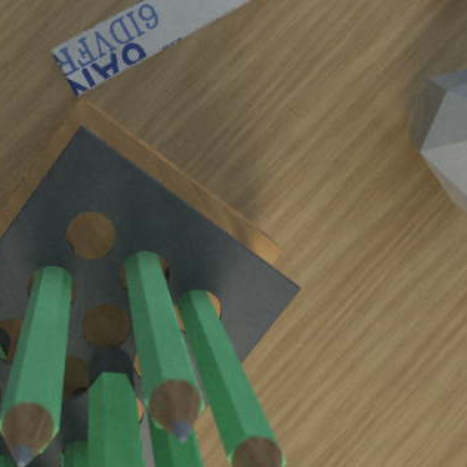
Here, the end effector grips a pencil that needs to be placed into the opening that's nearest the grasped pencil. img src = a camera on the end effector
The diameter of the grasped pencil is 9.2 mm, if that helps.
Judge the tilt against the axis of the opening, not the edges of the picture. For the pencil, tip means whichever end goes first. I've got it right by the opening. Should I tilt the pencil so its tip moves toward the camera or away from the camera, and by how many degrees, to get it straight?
Tip away from the camera, 3°

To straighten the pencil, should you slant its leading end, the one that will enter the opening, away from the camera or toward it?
away

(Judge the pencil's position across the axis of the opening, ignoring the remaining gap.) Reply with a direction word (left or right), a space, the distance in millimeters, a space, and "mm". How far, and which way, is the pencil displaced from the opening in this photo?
right 0.6 mm

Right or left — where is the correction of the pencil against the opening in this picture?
Left

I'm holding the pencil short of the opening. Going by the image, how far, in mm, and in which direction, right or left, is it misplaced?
0.6 mm, right
